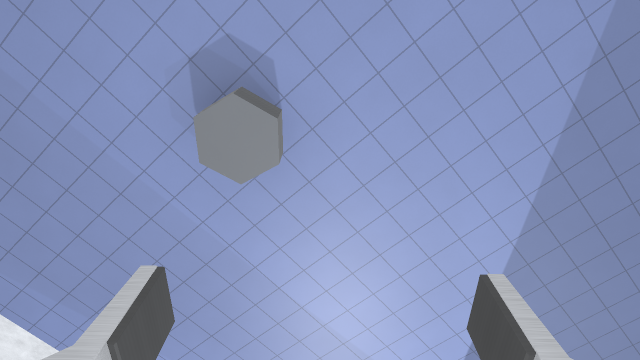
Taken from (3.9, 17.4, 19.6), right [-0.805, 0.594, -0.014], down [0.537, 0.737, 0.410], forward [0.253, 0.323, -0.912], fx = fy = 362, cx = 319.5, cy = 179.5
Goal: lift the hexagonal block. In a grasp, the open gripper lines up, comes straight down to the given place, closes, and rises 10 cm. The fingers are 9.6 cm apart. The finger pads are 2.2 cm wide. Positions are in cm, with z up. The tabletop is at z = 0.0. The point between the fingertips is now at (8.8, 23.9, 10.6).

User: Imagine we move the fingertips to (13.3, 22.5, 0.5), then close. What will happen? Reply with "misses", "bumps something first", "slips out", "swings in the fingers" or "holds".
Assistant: misses

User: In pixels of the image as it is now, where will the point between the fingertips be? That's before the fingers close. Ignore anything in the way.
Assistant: (248, 196)
